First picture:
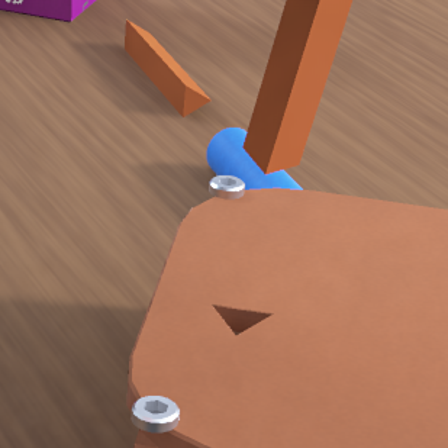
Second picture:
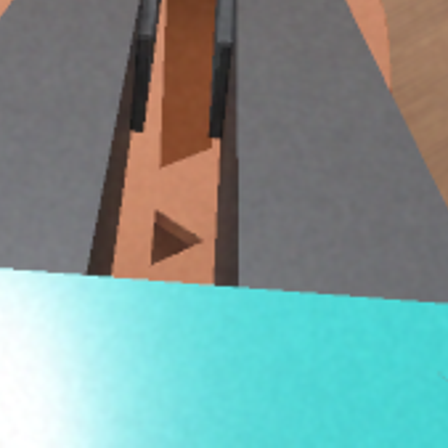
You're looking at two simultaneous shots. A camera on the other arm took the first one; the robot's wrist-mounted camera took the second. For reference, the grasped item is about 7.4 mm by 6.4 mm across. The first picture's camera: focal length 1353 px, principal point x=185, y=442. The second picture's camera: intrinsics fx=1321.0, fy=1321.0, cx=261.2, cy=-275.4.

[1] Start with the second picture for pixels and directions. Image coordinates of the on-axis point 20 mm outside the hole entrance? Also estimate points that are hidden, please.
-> x=177, y=162

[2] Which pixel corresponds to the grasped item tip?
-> x=178, y=146

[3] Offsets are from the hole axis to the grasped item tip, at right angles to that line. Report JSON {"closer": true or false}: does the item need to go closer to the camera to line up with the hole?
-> {"closer": true}

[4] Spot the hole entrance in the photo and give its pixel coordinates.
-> x=169, y=238

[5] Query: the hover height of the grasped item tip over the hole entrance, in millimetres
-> 22.2 mm

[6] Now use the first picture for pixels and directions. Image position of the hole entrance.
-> x=240, y=317

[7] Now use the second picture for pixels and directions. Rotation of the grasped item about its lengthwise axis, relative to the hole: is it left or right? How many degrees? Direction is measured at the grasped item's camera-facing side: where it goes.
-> 0°

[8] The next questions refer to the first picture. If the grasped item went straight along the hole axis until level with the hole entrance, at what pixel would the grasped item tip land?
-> x=248, y=318

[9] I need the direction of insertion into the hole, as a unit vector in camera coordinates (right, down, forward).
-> [-0.08, 0.82, 0.57]

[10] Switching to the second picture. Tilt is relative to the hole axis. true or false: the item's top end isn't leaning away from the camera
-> false

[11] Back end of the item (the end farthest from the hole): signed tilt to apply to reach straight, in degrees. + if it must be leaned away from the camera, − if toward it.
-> -9°

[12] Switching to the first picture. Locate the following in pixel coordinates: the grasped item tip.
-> x=268, y=162

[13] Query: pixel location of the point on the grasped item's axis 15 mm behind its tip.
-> x=305, y=45

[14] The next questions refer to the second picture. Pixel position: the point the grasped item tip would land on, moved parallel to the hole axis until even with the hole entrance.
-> x=170, y=230

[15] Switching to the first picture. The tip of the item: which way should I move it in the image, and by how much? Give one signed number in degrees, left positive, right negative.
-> -10°
